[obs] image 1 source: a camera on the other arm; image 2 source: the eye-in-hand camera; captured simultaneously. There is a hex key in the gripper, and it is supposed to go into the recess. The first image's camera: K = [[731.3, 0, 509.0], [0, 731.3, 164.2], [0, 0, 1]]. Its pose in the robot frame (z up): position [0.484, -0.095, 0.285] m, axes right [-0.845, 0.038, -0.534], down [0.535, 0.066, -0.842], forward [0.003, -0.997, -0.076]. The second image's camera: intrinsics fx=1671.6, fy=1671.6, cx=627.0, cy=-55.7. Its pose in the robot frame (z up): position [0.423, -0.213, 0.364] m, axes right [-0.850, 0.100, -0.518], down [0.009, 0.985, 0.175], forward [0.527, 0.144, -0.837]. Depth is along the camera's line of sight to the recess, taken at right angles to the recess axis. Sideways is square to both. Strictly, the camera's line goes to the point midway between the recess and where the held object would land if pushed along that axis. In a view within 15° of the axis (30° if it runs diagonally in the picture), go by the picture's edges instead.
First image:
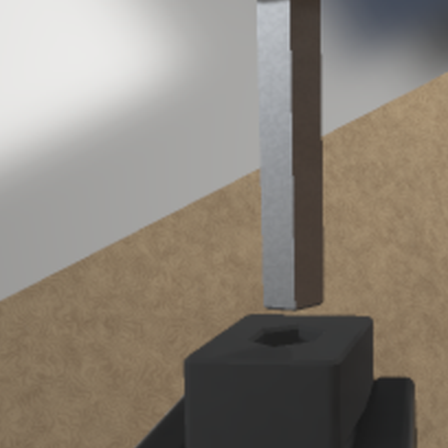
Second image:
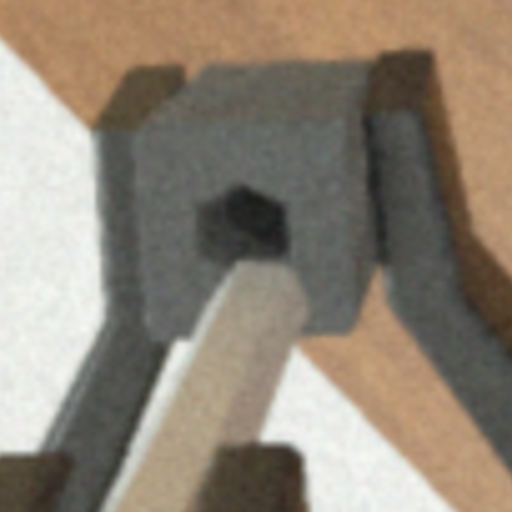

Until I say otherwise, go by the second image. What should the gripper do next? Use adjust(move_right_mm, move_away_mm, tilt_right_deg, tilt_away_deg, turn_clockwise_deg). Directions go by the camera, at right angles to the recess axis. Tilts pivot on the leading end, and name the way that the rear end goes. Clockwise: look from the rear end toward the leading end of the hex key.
adjust(-3.7, -2.0, -2, -2, 20)
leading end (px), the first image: (293,302)
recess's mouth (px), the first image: (287,334)
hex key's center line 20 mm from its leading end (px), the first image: (290,114)
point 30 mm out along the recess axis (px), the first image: (283,65)
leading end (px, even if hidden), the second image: (262,299)
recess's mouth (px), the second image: (245,233)
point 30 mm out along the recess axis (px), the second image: (140,393)
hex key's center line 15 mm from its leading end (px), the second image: (221,391)
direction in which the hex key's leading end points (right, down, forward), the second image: [-0.04, -0.19, 0.98]
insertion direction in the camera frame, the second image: [-0.02, -0.14, 0.99]
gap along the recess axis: 4.6 mm
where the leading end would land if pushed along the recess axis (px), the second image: (274,278)
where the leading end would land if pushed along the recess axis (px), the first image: (294,345)
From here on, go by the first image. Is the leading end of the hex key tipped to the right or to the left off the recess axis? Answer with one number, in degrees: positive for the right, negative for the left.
0
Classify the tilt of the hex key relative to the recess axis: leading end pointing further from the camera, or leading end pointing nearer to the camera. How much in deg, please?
3 degrees further
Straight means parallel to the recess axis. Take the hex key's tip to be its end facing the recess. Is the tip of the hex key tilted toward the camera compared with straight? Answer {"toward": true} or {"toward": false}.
{"toward": false}
